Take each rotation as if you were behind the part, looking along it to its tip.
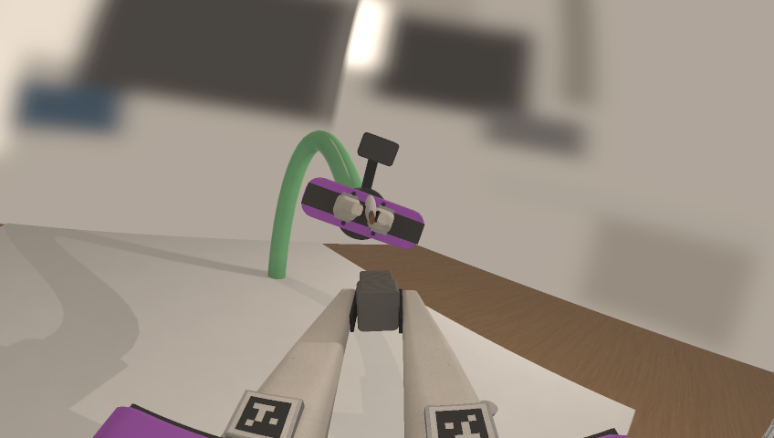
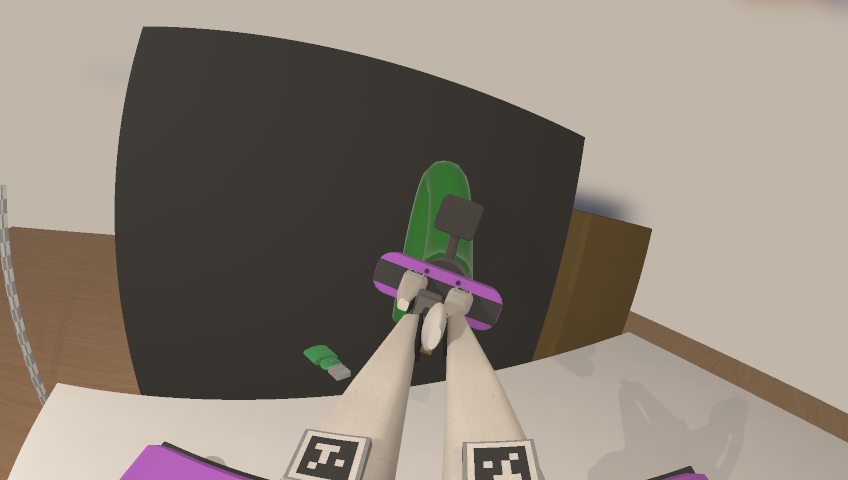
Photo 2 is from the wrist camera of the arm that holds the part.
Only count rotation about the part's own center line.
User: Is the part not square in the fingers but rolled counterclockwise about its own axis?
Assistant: No
